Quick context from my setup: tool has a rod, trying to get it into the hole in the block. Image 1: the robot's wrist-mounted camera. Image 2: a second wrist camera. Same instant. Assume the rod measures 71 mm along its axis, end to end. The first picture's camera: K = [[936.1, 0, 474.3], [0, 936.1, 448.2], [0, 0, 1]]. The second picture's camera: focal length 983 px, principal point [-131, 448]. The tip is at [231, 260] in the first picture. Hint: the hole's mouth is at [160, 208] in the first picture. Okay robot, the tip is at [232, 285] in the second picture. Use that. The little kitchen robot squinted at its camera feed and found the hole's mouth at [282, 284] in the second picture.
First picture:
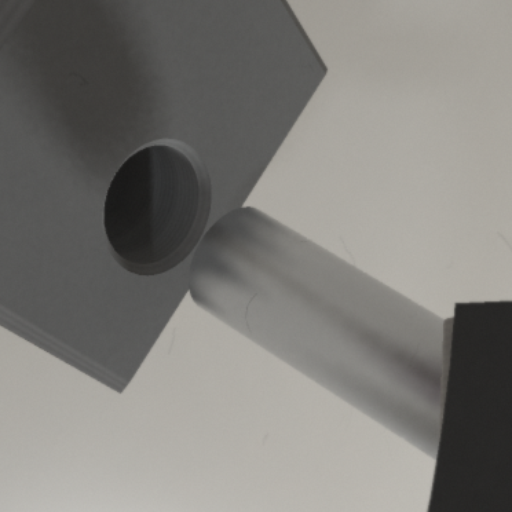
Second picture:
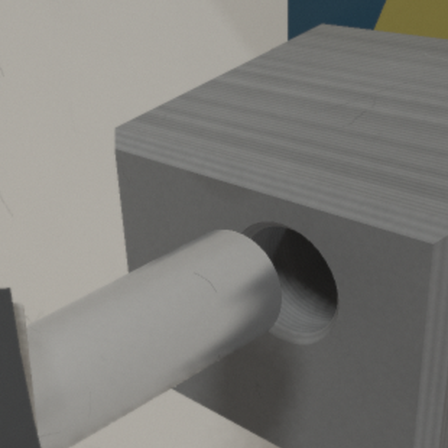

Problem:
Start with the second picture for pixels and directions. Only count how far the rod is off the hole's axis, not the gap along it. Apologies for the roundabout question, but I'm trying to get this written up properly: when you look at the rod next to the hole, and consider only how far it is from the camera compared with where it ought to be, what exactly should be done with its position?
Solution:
Move it farther from the camera
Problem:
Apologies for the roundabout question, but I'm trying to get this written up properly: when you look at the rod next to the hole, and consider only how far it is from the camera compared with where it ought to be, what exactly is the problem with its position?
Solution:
It's too close to the camera
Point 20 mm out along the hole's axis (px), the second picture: [159, 356]
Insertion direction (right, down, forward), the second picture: [0.84, -0.47, 0.26]
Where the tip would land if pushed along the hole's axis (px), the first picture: [177, 235]
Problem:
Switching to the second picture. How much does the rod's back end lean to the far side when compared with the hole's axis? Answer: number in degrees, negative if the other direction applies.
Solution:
-7
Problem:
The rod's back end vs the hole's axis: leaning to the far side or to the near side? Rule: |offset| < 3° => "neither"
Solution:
Near side
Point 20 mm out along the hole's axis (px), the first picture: [286, 266]
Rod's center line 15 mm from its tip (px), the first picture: [326, 318]
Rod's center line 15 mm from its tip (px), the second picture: [141, 334]
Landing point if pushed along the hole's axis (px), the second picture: [288, 252]
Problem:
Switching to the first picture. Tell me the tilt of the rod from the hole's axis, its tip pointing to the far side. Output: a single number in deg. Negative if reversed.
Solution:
-4
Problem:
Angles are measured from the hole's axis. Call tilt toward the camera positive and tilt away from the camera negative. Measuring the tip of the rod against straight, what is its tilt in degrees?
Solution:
+4°
